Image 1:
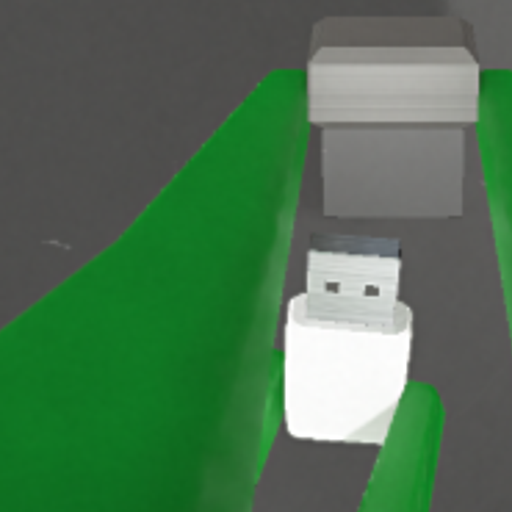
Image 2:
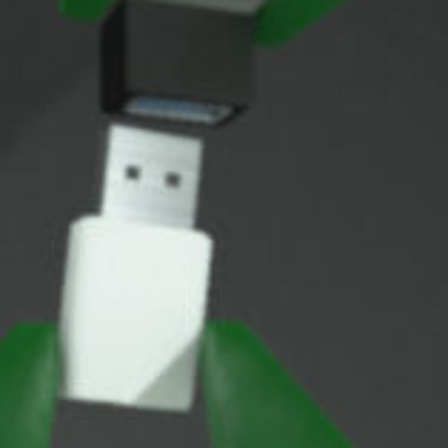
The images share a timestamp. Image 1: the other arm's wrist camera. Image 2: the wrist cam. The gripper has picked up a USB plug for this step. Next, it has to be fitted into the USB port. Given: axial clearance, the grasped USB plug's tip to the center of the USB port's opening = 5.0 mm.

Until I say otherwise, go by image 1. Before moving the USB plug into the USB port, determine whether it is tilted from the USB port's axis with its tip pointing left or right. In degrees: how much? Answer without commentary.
4° right

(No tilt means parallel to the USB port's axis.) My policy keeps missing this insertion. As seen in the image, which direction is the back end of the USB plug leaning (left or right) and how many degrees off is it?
Left, 4 degrees

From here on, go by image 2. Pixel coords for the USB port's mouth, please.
(177, 110)

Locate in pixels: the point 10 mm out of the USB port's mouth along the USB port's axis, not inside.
(178, 183)

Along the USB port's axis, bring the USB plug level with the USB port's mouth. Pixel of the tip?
(151, 97)

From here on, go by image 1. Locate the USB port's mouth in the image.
(392, 199)

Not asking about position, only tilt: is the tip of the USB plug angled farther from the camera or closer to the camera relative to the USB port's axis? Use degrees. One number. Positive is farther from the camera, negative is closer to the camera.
-6

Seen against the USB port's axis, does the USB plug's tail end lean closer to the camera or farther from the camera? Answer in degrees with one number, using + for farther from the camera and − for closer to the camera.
+6

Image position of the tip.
(355, 245)

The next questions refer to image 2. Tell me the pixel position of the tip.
(151, 135)

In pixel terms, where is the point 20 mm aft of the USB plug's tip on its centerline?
(135, 292)

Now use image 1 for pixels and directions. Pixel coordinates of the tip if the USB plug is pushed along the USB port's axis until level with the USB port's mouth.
(355, 212)

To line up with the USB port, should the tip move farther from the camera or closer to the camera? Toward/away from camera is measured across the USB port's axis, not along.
Farther

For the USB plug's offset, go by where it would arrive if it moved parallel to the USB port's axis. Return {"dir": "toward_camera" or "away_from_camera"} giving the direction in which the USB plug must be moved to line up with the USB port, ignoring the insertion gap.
{"dir": "away_from_camera"}

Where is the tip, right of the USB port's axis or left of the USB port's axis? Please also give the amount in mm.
5 mm left

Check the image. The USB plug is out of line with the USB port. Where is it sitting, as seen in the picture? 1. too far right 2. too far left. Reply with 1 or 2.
2

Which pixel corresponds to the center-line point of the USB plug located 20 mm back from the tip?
(346, 355)

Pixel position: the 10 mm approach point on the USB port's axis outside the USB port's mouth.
(392, 263)

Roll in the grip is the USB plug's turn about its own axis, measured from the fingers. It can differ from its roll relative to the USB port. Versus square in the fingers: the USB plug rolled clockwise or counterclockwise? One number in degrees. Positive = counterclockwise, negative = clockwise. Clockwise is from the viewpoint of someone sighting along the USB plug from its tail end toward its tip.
-18

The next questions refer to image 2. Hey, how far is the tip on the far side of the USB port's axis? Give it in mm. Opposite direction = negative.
-5
